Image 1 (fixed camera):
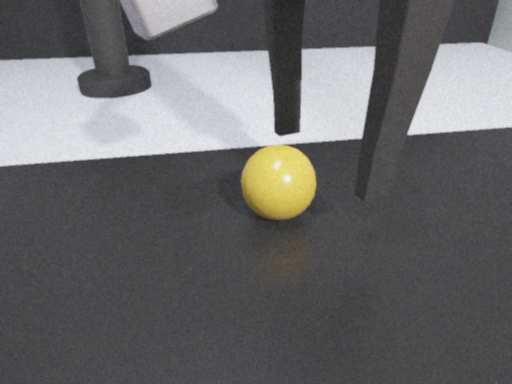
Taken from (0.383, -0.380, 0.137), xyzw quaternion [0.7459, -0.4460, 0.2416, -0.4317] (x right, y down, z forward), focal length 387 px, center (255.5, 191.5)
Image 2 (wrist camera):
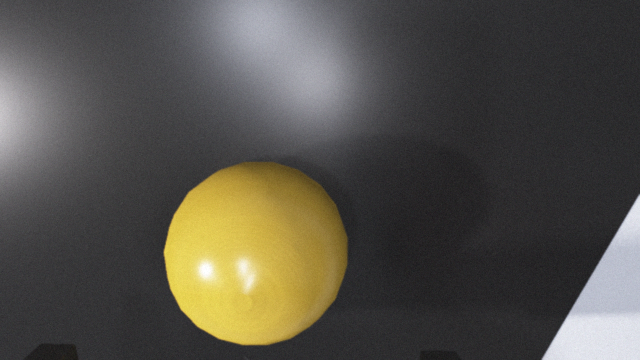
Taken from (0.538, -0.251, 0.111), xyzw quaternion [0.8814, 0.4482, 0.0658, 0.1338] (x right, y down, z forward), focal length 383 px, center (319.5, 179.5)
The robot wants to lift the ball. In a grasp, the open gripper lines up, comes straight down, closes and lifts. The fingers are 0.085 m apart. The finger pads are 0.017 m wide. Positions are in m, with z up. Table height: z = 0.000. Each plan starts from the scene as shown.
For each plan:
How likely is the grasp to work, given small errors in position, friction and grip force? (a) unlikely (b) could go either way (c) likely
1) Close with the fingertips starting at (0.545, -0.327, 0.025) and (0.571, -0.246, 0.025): c
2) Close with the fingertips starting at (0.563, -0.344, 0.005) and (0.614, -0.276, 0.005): a
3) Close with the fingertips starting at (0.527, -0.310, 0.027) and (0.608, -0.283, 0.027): c
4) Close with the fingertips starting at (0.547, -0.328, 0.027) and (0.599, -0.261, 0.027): c
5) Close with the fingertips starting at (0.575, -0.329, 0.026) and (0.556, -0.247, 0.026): c
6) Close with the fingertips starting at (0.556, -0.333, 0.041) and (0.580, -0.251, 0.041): a
